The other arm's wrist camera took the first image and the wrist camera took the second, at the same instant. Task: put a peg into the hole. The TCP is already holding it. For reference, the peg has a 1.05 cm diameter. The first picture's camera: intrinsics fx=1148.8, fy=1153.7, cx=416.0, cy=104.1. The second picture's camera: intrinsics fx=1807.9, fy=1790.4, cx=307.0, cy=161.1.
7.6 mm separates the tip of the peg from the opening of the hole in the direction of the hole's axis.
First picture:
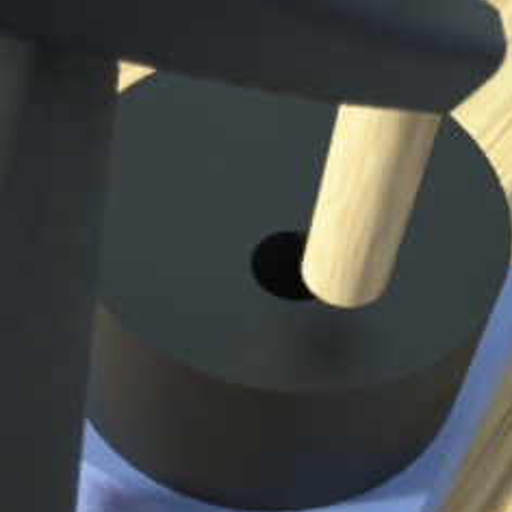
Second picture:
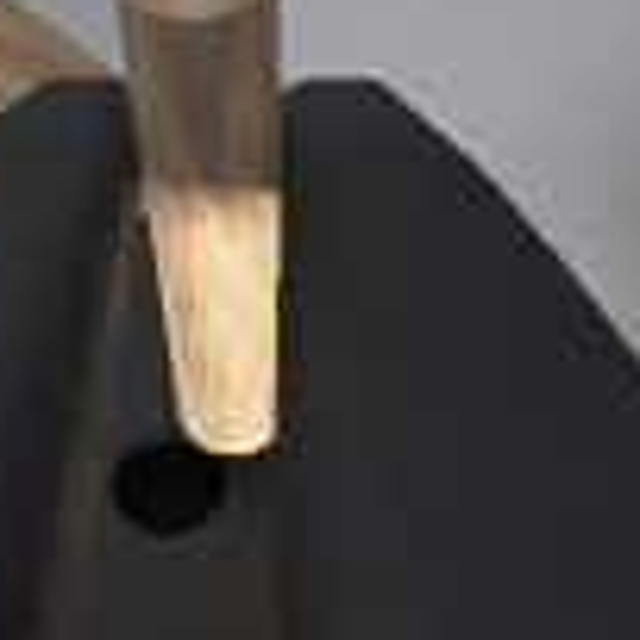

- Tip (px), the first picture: [345, 271]
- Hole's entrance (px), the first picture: [295, 265]
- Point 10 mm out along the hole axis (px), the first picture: [305, 214]
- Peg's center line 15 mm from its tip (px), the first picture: [368, 190]
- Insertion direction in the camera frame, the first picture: [-0.20, 0.72, 0.67]
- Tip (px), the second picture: [233, 403]
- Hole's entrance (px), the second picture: [168, 480]
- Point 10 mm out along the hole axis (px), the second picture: [159, 442]
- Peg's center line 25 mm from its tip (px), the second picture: [222, 284]
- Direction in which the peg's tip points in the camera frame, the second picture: [0.00, 0.52, 0.86]
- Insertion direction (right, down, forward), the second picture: [0.02, 0.51, 0.86]
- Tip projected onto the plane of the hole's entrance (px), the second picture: [237, 433]
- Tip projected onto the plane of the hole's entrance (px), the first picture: [335, 308]

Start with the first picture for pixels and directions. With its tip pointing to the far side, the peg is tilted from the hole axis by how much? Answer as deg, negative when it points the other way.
1

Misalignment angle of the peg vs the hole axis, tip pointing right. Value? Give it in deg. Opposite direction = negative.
-1

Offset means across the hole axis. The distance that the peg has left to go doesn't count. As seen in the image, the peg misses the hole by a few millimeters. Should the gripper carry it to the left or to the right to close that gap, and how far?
To the left, 6.3 mm

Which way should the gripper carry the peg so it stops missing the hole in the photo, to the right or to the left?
It should carry it to the left.

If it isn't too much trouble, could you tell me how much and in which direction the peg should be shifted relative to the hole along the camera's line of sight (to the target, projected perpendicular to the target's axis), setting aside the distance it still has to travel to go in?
5.4 mm away from the camera

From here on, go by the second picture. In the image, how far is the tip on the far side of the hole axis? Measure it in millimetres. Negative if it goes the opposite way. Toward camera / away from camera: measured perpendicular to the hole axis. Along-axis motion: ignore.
3.4
